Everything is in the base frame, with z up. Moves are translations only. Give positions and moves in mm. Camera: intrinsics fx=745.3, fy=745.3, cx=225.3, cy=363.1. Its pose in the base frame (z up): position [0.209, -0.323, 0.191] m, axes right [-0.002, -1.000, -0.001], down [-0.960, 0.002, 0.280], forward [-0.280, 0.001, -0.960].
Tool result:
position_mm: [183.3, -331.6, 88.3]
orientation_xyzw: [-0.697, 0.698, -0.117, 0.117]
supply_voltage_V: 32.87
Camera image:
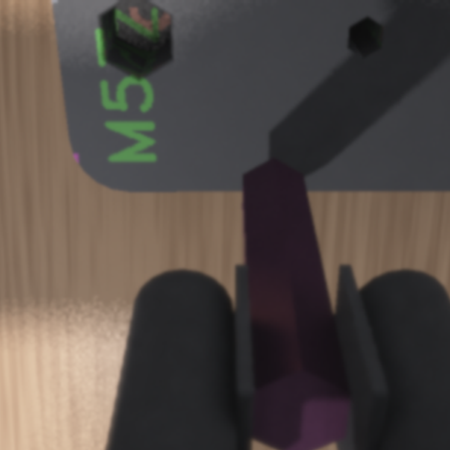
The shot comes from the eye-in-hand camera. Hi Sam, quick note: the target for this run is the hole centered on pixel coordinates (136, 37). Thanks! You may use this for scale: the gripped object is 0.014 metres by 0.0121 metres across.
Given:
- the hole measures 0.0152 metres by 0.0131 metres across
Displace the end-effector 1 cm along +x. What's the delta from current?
[10.0, 0.0, 0.0]
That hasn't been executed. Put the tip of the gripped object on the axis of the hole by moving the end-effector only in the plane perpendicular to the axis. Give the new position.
[208.8, -305.4, 97.1]
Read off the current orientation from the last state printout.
[-0.697, 0.698, -0.117, 0.117]
